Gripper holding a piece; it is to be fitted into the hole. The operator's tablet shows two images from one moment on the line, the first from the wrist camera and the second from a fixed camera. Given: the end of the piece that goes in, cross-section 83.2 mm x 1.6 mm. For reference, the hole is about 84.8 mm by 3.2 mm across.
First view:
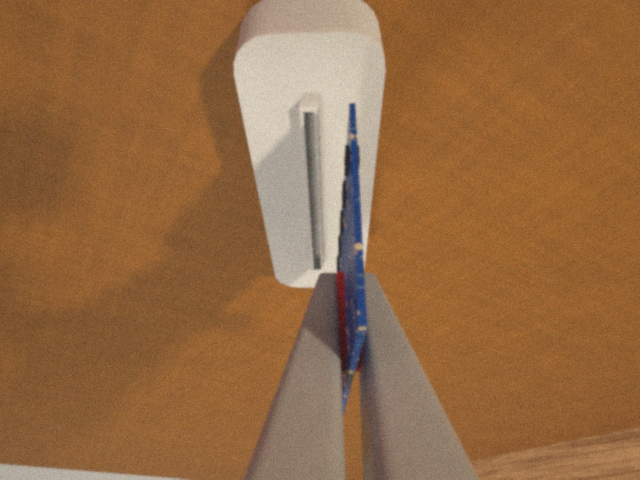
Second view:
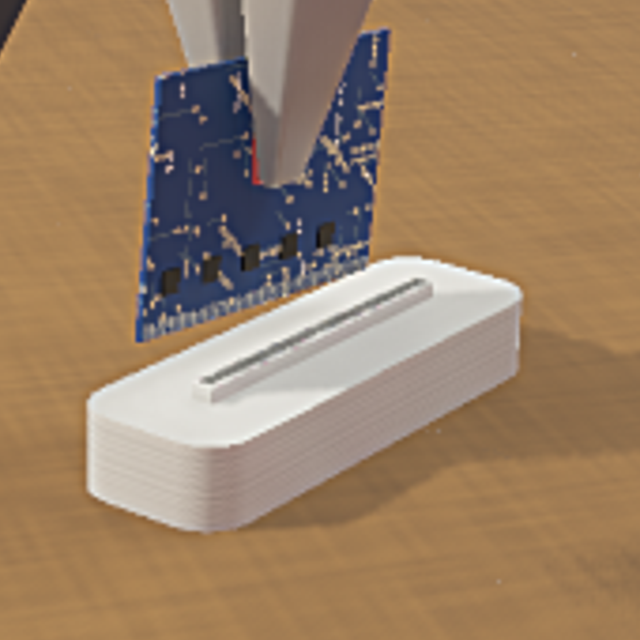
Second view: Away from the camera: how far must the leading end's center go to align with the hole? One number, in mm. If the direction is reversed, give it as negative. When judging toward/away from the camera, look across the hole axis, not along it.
2.0
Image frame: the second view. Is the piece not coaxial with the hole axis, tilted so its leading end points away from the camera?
No
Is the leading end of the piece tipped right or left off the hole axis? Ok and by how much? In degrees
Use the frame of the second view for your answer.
Left, 3°
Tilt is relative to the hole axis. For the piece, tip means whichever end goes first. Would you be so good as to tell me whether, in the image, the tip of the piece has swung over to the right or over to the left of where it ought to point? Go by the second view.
It has swung 3° over to the left.
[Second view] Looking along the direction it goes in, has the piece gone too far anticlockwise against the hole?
No
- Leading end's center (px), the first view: (343, 201)
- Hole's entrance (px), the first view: (313, 207)
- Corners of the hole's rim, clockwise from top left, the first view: (303, 113), (314, 113), (320, 269), (313, 269)
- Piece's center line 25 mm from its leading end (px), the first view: (345, 265)
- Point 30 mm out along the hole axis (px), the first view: (313, 276)
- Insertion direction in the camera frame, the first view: [0.00, -0.80, 0.60]
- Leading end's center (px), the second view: (256, 303)
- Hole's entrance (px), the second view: (319, 328)
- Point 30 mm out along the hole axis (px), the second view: (323, 208)
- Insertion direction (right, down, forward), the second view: [-0.06, 0.96, 0.27]
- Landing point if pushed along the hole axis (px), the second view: (256, 330)
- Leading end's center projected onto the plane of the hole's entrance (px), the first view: (343, 187)
